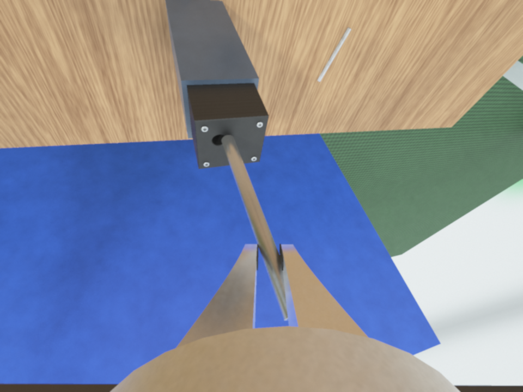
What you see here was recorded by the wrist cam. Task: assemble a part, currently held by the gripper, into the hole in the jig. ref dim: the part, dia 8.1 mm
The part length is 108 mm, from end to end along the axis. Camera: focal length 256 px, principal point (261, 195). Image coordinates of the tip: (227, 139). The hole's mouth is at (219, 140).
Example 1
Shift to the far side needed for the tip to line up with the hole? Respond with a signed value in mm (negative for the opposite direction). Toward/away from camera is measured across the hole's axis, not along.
+0.7

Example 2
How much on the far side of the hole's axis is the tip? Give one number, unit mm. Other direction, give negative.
-0.7

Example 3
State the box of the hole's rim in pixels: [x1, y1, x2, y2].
[212, 134, 226, 145]

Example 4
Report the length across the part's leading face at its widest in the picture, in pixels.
13

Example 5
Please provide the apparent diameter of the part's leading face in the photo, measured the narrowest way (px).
9

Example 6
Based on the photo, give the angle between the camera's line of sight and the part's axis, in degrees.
44.0

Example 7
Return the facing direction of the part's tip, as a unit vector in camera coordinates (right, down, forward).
[-0.32, -0.79, 0.53]

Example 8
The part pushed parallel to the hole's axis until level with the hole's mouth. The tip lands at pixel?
(227, 137)

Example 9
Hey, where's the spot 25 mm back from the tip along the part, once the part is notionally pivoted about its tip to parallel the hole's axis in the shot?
(236, 169)
